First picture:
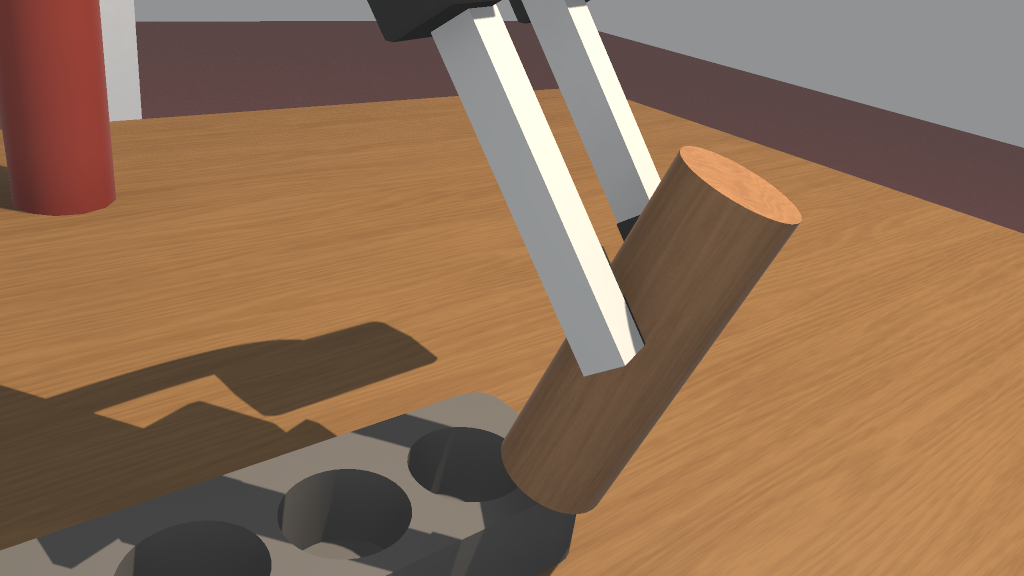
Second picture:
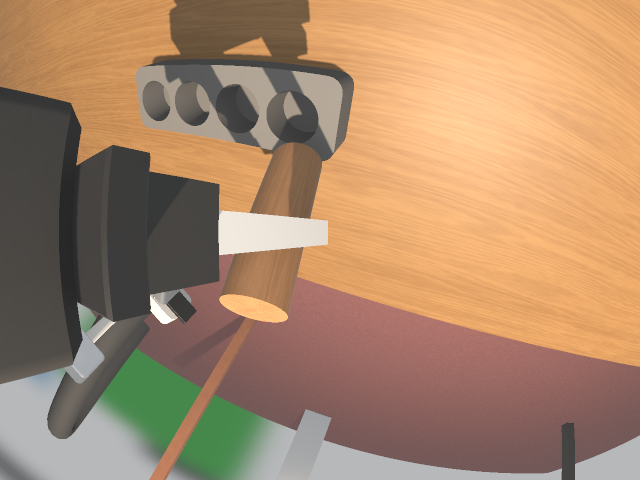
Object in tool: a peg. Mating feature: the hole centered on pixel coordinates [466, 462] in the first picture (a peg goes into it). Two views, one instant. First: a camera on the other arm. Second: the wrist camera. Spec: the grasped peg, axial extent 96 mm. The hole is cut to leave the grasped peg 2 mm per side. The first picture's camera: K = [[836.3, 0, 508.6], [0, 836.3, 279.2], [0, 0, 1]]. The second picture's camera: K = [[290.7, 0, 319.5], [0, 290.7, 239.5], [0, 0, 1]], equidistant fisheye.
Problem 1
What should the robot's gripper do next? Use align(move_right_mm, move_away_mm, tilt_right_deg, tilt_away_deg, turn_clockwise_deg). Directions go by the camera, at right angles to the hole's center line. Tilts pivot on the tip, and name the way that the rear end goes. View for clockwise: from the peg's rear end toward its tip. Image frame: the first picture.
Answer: align(-24.5, 10.4, -19, 3, 0)
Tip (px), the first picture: (552, 468)
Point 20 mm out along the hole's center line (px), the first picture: (473, 405)
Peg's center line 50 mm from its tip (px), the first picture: (640, 334)
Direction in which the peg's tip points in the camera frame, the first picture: [-0.42, 0.78, 0.46]
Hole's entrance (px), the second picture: (291, 118)
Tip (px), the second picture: (297, 162)
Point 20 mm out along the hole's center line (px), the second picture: (277, 127)
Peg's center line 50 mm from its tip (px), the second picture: (277, 226)
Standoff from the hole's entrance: 10.1 mm
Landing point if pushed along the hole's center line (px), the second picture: (303, 156)
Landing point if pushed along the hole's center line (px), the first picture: (547, 497)
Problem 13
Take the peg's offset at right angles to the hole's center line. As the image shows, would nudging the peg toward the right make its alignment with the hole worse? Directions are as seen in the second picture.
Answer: Yes
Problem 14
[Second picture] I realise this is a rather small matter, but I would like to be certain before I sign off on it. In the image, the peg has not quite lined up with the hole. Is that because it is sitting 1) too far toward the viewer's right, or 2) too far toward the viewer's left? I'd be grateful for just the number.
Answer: 1
